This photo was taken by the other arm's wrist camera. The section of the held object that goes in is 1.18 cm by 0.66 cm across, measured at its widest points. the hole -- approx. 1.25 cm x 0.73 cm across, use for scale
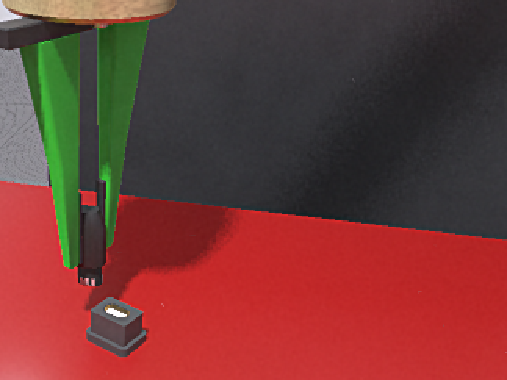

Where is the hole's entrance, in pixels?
(116, 311)
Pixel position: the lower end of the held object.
(90, 282)
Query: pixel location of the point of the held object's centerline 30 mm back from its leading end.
(87, 224)
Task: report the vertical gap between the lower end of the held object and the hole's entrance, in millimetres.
3 mm
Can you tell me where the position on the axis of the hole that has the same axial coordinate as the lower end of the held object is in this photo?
(117, 304)
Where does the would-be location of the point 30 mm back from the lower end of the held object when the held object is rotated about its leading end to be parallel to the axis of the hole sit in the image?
(90, 224)
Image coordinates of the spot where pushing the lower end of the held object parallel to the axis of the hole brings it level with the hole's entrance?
(90, 288)
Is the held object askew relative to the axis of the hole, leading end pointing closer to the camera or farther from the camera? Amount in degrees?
closer, 1 deg
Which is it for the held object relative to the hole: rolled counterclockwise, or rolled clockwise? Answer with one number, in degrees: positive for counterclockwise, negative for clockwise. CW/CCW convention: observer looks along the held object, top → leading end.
23
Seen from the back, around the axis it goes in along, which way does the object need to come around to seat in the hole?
Clockwise
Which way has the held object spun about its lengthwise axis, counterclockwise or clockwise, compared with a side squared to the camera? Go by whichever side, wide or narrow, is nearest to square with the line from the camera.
clockwise
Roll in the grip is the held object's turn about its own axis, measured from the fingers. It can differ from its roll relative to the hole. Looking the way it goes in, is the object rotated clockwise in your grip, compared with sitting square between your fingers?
No
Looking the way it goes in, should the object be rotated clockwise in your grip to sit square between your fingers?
Yes
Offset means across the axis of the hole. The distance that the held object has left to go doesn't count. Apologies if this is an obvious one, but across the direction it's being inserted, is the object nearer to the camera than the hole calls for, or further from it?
further
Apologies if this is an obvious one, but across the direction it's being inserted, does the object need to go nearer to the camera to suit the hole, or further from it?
nearer
